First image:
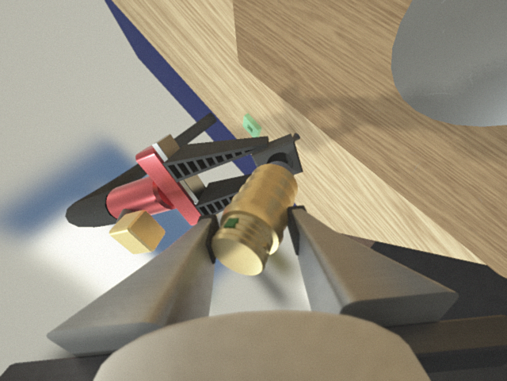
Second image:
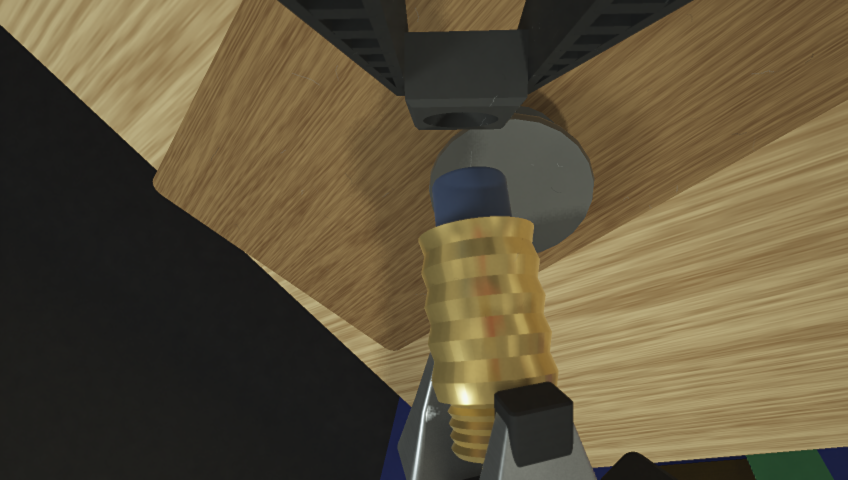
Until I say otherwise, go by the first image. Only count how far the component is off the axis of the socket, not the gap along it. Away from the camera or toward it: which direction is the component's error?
Toward the camera.

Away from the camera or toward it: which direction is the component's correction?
Away from the camera.

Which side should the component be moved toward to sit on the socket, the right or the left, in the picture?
right

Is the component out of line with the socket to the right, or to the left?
left

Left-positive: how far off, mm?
2 mm

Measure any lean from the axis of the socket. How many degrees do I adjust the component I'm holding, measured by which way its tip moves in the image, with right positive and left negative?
-21°
